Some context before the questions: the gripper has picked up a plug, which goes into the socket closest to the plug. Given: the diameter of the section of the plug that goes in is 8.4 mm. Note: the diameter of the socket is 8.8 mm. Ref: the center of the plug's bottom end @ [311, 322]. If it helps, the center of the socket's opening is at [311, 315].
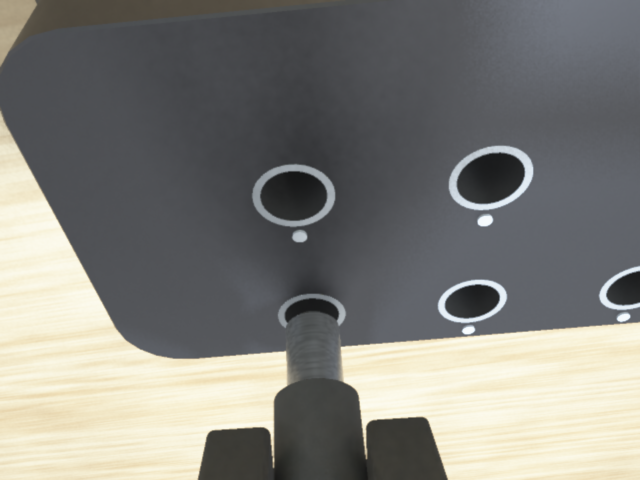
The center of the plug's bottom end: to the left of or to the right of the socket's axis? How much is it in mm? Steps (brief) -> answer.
Tip at [311, 322], socket at [311, 315]
Gap along the axis ≈ 1.4 mm
Pushed straight in, it lands at [311, 315]
Its miss has a component of 0.2 px to the left
Scale that way ≈ 6.23 px/mm
Offset = 0.2 / 6.23 = 0.0 mm
Final answer: 0.0 mm
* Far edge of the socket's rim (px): [312, 331]
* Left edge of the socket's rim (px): [284, 316]
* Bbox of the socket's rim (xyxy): [284, 297, 339, 331]
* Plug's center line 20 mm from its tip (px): [318, 440]
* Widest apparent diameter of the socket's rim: 55 px
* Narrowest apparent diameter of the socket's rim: 33 px
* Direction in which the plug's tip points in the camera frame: [-0.06, -0.72, 0.70]
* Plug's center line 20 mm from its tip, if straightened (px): [316, 440]
